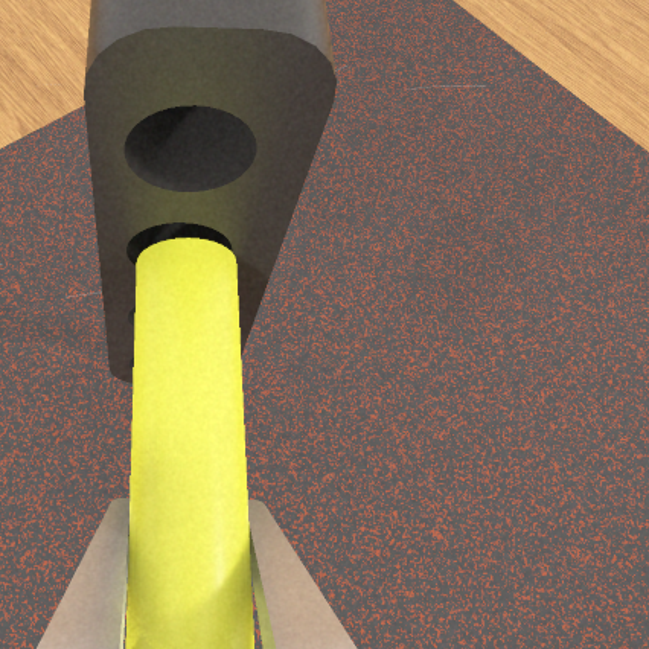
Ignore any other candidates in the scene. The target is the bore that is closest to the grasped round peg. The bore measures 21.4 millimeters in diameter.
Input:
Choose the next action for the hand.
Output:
Move the grasped round peg 1.5 mm left and 4.9 mm closer to the camera. Then guide it straight in.
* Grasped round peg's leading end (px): [186, 264]
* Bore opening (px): [179, 252]
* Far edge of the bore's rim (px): [179, 277]
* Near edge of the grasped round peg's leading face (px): [186, 238]
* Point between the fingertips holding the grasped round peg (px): [187, 507]
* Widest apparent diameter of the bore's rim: 105 px
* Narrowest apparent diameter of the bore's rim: 55 px
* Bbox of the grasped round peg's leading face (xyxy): [137, 238, 236, 288]
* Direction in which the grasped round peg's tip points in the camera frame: [0.01, -0.90, 0.44]

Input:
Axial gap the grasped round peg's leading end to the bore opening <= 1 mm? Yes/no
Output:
Yes
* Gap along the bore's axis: 0.1 mm
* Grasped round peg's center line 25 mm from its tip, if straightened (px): [187, 377]
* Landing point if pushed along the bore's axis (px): [186, 264]
